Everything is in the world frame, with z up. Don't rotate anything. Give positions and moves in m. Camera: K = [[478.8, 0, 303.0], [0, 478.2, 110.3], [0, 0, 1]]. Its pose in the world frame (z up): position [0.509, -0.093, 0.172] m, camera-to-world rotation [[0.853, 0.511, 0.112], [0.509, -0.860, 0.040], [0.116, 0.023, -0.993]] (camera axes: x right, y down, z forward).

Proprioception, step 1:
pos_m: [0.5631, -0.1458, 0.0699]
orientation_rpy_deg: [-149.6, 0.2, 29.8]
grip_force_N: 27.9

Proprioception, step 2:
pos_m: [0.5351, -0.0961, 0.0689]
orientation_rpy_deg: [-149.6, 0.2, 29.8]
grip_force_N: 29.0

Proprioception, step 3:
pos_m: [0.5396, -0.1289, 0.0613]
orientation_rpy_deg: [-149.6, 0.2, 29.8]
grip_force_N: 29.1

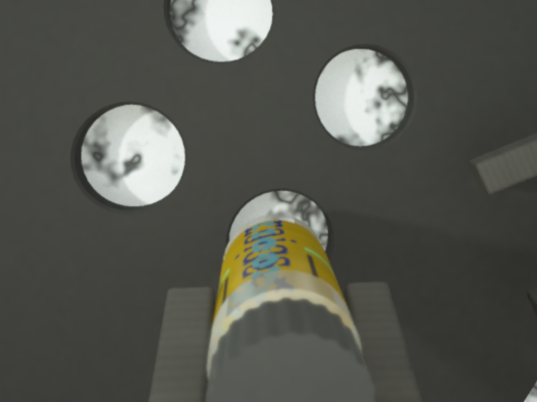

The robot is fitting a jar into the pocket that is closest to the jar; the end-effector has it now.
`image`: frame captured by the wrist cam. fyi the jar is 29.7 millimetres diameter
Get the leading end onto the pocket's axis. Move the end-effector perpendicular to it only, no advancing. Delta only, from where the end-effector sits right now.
[0.0026, 0.0017, 0.0000]
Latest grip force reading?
29.1 N
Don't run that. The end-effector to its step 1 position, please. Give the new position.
[0.5631, -0.1458, 0.0699]
